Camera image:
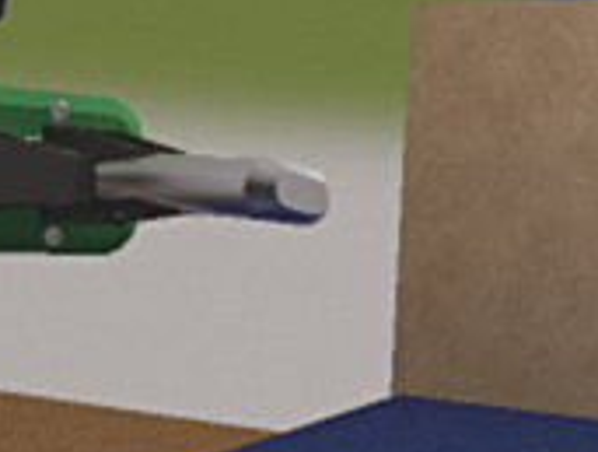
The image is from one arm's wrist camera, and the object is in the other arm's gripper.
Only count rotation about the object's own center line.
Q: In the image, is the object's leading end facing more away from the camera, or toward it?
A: Toward
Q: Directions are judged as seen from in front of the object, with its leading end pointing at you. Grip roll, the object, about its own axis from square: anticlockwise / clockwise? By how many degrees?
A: Clockwise, 11°
